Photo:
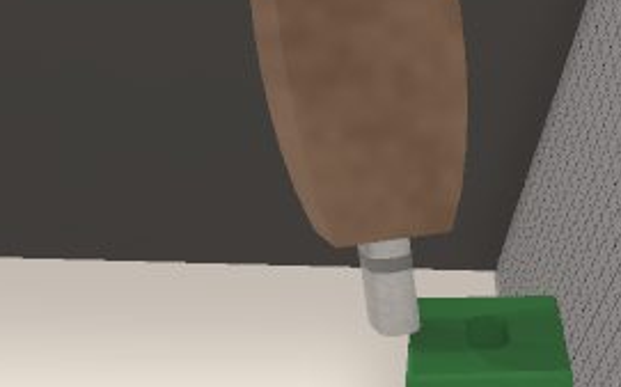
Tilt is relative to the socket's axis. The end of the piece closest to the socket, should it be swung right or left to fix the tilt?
It should be swung left.

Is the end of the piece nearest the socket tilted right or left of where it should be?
right

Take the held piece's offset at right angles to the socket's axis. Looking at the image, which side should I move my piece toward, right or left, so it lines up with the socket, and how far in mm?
Right, 7.3 mm

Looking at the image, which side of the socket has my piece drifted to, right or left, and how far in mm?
Left, 7.3 mm

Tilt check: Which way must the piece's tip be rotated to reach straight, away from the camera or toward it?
The tip must be rotated 9° away from the camera.

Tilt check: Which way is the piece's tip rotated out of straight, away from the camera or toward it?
The tip is rotated 9° toward the camera.
